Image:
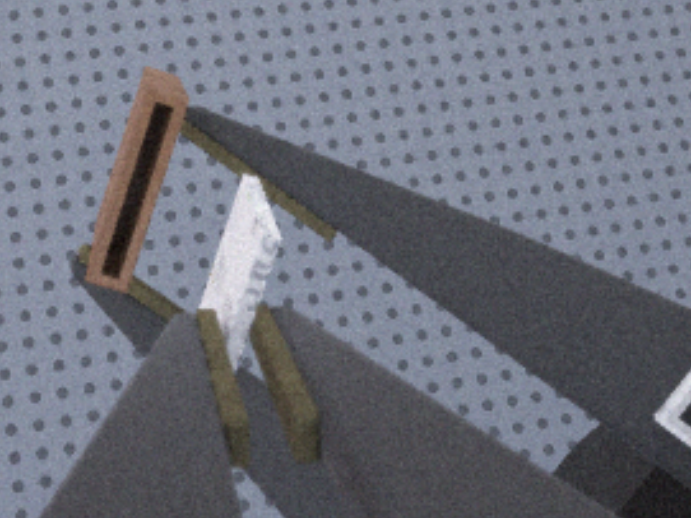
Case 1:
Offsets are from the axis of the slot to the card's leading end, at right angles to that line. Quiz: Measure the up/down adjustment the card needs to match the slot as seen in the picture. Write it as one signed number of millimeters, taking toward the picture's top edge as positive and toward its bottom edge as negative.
+9.2 mm
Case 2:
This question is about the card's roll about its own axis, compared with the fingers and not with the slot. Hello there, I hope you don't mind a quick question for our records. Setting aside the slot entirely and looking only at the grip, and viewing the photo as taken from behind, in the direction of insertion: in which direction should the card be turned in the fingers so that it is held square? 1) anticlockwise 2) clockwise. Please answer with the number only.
1
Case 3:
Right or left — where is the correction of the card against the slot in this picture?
Left
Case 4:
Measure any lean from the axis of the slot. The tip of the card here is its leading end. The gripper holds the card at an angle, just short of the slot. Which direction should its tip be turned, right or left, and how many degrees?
Left, 2 degrees
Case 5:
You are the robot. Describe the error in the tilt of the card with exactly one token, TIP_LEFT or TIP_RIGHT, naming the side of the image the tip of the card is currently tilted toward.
TIP_RIGHT
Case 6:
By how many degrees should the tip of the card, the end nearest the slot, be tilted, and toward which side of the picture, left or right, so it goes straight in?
2° to the left
